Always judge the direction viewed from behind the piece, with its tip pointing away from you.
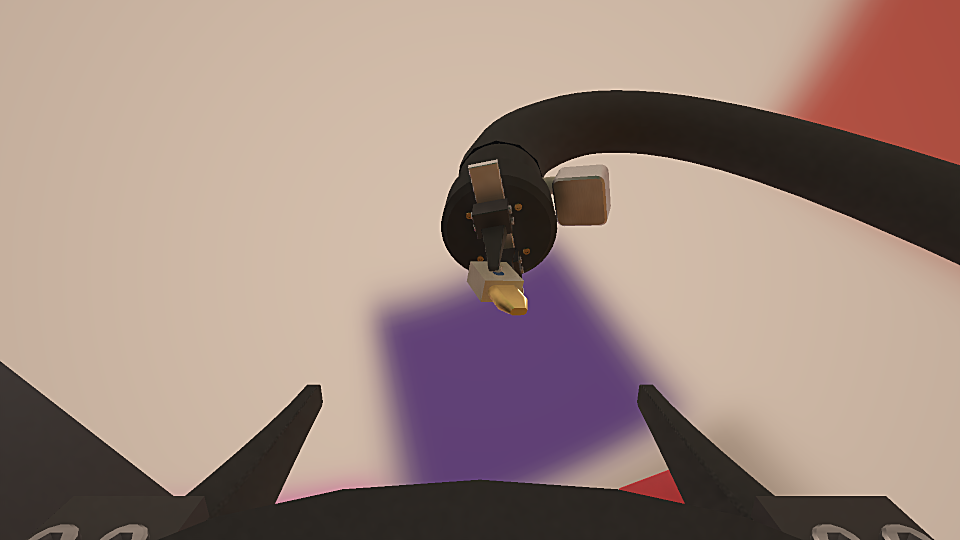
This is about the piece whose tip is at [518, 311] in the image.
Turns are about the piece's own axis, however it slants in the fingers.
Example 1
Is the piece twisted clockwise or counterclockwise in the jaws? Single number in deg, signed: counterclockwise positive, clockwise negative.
+24
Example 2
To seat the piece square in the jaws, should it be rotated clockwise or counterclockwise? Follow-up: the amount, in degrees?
clockwise, 24°
